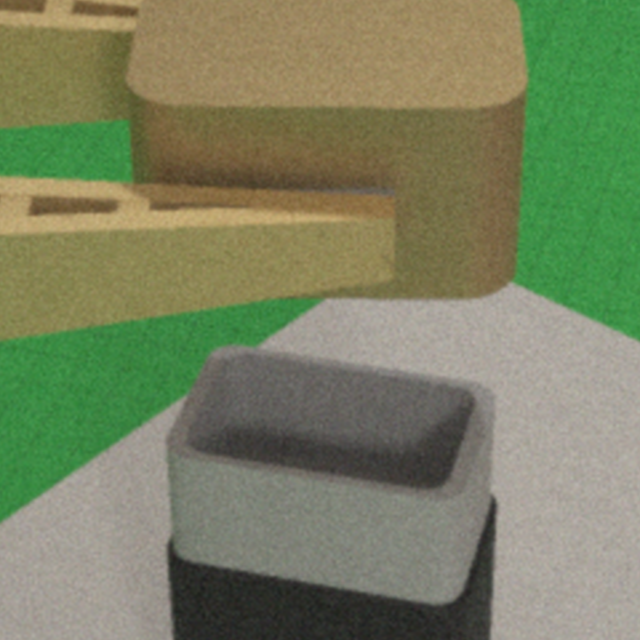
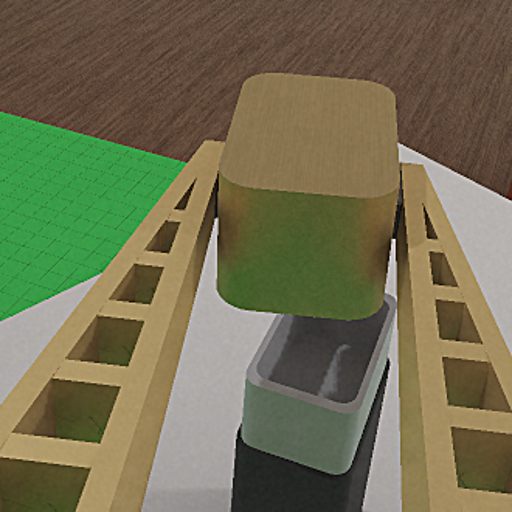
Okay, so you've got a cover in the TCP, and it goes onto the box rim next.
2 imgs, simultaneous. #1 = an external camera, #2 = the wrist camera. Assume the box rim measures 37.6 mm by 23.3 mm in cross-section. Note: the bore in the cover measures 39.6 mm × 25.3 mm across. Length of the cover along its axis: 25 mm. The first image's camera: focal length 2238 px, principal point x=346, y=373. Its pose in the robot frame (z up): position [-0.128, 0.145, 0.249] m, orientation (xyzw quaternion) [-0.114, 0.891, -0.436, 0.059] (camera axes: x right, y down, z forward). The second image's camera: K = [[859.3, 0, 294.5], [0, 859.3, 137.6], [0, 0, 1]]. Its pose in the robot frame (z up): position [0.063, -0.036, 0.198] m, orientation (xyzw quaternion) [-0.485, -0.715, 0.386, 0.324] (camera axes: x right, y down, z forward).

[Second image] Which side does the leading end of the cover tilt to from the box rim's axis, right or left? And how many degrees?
Right, 2°
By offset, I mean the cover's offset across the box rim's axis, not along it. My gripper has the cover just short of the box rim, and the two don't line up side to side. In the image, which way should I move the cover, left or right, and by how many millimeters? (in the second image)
Right, 6.6 mm
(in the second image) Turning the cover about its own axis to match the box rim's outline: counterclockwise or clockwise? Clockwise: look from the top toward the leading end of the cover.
Clockwise
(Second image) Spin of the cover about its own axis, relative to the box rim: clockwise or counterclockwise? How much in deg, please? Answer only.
Counterclockwise, 14°
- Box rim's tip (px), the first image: x=332, y=419
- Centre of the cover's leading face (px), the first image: x=328, y=230
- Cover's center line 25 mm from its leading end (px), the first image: x=328, y=43
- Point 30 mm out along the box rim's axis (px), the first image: x=330, y=217
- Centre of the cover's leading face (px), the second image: x=305, y=241
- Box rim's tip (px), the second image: x=326, y=335
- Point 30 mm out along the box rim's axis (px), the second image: x=343, y=217
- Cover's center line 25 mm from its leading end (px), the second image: x=314, y=128
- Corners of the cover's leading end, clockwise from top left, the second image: x=243, y=175, x=381, y=188, x=384, y=324, x=210, y=308
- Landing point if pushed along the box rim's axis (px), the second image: x=294, y=333
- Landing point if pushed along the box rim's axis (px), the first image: x=329, y=386
